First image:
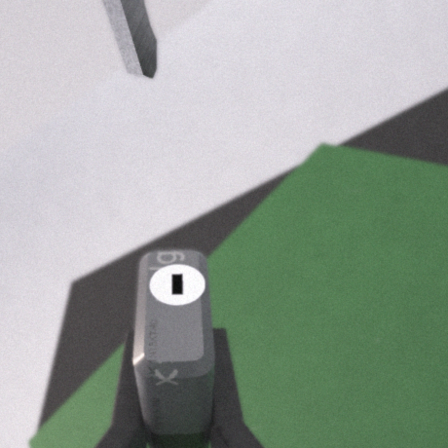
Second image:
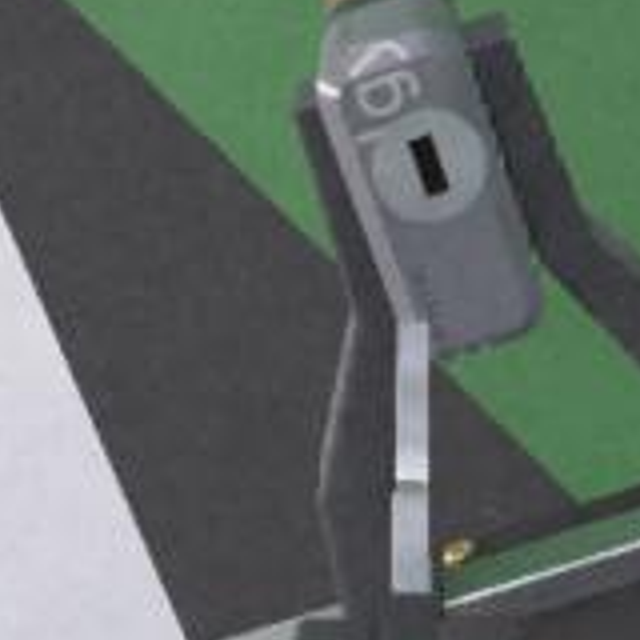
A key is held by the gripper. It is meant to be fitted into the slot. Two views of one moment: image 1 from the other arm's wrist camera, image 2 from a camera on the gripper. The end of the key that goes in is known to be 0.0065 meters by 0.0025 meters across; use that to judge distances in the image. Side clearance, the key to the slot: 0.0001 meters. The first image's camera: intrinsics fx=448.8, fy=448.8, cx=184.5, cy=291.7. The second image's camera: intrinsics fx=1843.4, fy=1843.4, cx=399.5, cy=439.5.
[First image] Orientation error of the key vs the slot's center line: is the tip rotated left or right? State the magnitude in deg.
Right, 9°
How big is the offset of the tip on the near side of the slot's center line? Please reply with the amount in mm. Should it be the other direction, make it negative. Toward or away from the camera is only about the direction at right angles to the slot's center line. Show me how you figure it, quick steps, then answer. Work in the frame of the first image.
The first image: tip at x=147, y=73, slot at x=177, y=284
The second image: tip at x=412, y=327, slot at x=429, y=165
Let g be the gap along the axis, d the offset away from the first image's camera, and s the offset to the right in the first image
s ≈ -3.2 mm
In the first image it looks 31.6 mm out along the axis: 0.69 g + 0.73 d + 0.02 s = 31.6
In the second image it looks 13.3 mm out along the axis: 0.25 g - 0.93 d - 0.25 s = 13.3
Solving: g = 46.8 mm, d = -0.9 mm
Answer: 0.9
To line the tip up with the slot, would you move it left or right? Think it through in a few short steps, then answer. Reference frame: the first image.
Tip at x=147, y=73, slot at x=177, y=284
Gap along the axis ≈ 46.8 mm
Pushed straight in, it lands at x=163, y=287
Its miss has a component of 14.3 px left
Scale that way ≈ 4.41 px/mm
Offset = 14.3 / 4.41 = 3.2 mm
Answer: Right
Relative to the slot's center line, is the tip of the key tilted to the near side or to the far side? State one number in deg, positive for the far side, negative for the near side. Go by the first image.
21
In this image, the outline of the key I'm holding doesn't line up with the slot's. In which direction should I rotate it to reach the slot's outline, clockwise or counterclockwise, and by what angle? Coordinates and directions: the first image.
Counterclockwise, 21°.
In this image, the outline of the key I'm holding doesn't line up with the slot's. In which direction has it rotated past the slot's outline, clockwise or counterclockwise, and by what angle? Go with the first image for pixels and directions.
Clockwise, 21°.
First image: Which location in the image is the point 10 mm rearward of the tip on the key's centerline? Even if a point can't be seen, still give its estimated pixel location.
x=129, y=11
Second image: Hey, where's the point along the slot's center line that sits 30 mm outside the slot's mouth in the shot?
x=438, y=248
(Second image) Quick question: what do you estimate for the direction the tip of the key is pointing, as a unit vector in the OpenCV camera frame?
[0.01, -0.72, 0.69]
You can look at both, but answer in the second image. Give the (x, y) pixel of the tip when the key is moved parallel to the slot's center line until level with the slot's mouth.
x=403, y=182
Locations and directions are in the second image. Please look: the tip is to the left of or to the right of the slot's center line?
Left
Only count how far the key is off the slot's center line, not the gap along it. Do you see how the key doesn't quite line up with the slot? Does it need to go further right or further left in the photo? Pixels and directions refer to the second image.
It needs to go further right.
